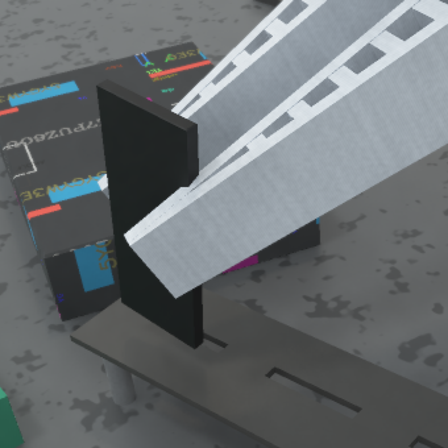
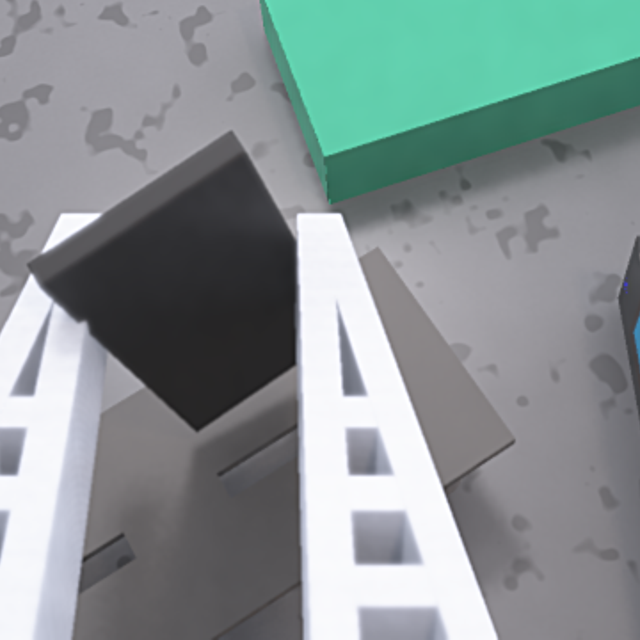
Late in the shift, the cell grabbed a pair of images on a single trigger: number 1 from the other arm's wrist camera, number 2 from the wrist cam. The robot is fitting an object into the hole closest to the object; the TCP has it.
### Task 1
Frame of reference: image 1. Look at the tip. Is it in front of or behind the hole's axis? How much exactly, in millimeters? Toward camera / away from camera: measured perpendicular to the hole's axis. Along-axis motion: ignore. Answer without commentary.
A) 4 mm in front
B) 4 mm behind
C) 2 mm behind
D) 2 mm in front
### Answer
A
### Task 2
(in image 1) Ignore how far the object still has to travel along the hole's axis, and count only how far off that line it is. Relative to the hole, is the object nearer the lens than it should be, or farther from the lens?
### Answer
Nearer
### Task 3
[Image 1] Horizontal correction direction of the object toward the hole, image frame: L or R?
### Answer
R
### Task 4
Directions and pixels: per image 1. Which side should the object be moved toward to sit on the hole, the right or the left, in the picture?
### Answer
right
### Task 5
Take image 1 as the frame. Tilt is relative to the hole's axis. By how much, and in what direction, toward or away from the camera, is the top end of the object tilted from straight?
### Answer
6.9° toward the camera
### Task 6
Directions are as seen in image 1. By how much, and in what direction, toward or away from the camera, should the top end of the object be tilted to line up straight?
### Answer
6.9° away from the camera
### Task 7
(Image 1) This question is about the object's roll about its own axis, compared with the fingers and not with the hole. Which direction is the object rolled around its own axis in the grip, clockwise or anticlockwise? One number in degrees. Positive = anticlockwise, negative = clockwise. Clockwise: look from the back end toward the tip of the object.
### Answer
+31.1
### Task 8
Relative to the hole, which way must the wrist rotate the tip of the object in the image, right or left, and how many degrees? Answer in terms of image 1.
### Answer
Right, 5.2 degrees
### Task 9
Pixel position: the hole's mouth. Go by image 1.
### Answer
(186, 330)
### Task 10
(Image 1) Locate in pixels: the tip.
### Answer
(161, 322)
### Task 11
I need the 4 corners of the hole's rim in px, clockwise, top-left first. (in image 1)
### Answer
(145, 317), (156, 309), (228, 344), (218, 353)
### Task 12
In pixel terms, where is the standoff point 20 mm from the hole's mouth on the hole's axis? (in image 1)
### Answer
(171, 247)
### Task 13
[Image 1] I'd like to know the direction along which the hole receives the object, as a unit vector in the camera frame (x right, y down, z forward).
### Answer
[0.09, 0.74, 0.66]
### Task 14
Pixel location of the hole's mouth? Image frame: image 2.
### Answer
(302, 436)
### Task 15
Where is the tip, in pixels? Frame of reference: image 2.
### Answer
(267, 372)
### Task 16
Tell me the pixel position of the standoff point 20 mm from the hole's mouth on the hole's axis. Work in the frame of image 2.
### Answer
(289, 371)
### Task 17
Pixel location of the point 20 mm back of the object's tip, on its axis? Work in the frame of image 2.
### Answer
(221, 314)
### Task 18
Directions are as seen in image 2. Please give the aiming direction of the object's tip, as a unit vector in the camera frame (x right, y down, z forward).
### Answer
[0.22, 0.50, 0.84]
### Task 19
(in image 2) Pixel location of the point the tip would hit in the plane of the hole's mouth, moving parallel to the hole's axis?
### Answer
(272, 392)
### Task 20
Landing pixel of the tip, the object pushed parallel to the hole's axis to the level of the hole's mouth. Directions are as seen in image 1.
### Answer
(166, 347)
